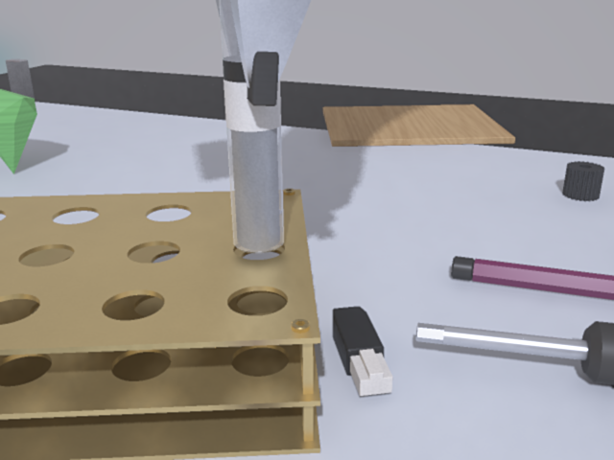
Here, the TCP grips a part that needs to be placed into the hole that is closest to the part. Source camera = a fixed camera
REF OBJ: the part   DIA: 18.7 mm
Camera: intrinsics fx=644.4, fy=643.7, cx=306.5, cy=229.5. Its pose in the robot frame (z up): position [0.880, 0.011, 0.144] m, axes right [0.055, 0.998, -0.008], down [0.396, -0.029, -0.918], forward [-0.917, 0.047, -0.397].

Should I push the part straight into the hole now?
Yes. It's lined up and straight, so push it straight in.
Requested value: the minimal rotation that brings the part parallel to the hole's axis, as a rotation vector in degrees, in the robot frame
[0, 0, 0]
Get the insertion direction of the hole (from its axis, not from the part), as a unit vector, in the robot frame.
[0.00, 0.00, -1.00]
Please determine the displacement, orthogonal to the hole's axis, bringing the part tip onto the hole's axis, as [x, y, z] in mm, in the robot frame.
[-0.1, 0.0, 0.0]
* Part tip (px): (259, 243)
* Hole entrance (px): (259, 248)
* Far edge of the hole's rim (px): (258, 238)
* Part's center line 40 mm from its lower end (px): (254, 139)
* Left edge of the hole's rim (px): (233, 249)
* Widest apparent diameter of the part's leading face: 45 px
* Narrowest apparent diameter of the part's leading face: 18 px
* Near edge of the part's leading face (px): (259, 253)
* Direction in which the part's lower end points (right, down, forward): [0.01, 0.92, 0.39]
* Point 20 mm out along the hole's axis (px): (257, 198)
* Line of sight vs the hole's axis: 65.1°
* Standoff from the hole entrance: 0.19 cm
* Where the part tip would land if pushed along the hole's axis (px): (259, 248)
